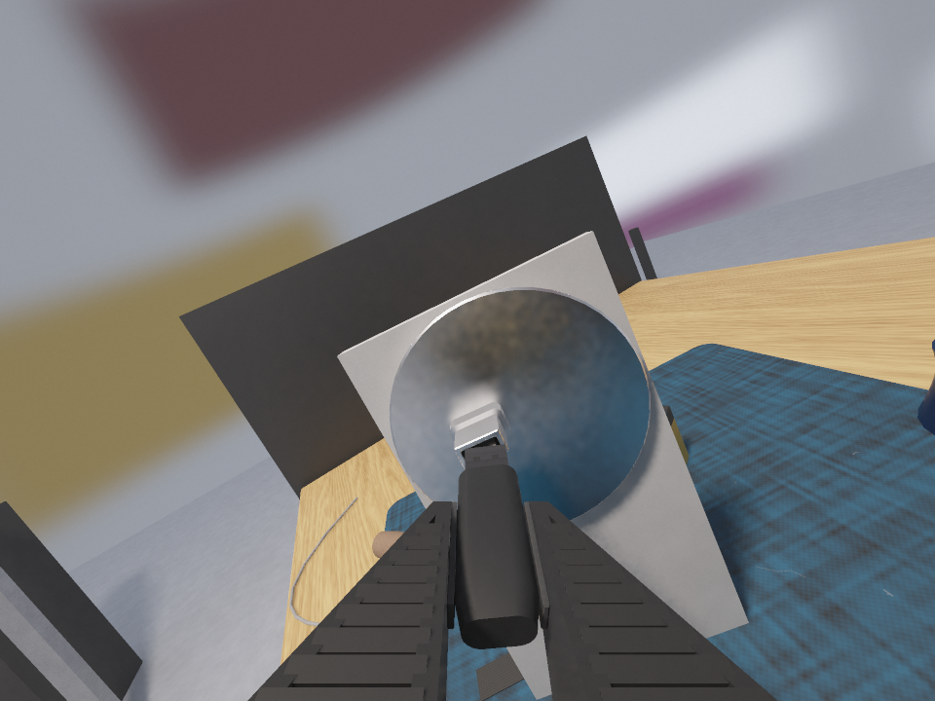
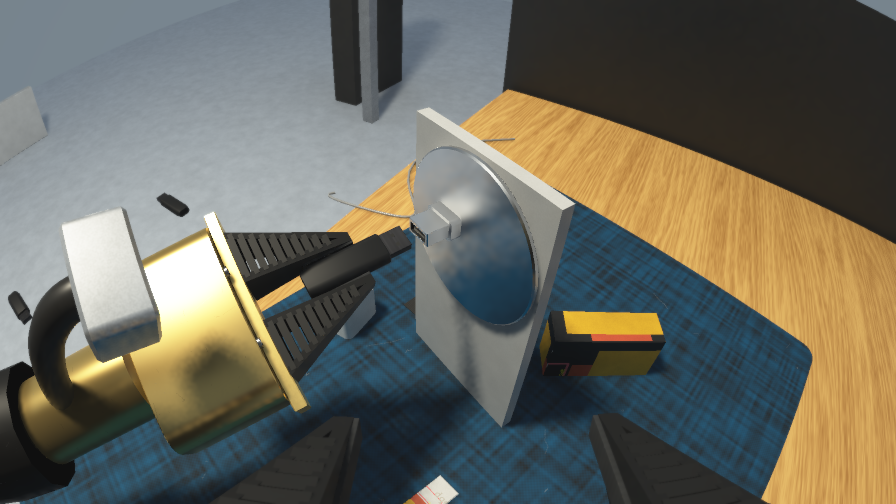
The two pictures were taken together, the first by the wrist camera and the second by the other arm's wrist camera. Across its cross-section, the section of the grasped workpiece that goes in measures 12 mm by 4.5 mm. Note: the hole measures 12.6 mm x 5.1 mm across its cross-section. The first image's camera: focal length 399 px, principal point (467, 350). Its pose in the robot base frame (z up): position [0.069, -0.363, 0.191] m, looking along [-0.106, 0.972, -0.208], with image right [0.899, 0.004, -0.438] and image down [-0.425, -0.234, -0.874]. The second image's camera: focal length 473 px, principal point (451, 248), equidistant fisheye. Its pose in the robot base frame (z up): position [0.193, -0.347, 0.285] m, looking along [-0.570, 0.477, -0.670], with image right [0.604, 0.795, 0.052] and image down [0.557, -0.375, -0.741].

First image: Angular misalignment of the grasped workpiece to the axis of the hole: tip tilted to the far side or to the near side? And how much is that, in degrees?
7° to the near side
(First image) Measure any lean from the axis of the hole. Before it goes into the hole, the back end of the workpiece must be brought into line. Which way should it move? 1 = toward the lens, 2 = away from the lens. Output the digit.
1
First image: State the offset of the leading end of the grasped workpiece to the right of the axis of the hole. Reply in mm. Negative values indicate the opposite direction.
1
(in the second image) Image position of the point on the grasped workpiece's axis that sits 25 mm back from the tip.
(359, 259)
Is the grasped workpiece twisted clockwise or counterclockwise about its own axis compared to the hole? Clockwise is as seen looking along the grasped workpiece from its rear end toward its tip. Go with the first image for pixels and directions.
clockwise
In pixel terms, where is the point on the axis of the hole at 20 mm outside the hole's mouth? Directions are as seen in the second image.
(383, 247)
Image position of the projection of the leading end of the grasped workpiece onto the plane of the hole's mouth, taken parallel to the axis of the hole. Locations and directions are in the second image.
(421, 230)
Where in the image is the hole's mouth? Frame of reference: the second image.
(417, 232)
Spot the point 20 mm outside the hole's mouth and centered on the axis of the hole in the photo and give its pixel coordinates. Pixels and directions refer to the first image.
(483, 485)
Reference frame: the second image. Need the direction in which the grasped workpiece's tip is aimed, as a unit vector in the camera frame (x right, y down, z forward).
[0.83, -0.43, 0.37]
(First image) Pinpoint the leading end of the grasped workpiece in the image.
(485, 452)
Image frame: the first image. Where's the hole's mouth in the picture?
(481, 450)
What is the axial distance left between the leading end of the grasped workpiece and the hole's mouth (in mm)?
9
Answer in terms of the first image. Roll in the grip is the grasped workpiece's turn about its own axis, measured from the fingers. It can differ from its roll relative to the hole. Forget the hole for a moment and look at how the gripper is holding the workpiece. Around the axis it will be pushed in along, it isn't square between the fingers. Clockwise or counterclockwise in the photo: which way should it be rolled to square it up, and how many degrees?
clockwise, 8 degrees
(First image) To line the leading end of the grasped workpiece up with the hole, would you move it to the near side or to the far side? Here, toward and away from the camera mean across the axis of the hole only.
far side
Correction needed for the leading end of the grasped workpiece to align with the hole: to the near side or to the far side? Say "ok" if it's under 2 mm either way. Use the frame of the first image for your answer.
far side
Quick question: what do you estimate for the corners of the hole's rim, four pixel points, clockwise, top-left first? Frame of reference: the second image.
(410, 221), (425, 235), (425, 243), (410, 229)
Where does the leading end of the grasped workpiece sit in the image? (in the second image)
(405, 236)
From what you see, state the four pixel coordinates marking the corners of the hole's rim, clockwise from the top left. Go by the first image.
(460, 451), (495, 435), (502, 449), (467, 464)
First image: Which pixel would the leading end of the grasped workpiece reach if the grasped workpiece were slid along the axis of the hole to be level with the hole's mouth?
(484, 438)
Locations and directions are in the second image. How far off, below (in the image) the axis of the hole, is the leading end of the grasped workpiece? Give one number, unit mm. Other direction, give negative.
0
